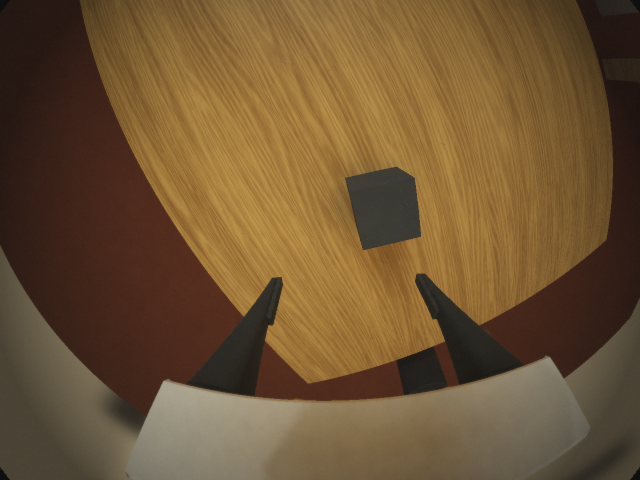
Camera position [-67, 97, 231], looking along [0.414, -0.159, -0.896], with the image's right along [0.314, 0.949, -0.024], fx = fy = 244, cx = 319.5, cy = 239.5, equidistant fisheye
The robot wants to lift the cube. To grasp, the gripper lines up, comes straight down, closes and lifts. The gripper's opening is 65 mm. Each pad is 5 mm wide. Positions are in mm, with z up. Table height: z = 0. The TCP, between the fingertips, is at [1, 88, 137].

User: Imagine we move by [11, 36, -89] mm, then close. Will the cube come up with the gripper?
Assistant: Yes.

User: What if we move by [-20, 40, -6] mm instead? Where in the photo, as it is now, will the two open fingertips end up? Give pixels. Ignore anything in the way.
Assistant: [351, 215] and [477, 215]

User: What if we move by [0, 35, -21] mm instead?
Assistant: [350, 241] and [458, 238]

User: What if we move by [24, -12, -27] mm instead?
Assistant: [286, 290] and [388, 287]

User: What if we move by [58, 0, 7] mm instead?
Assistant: [319, 361] and [424, 354]
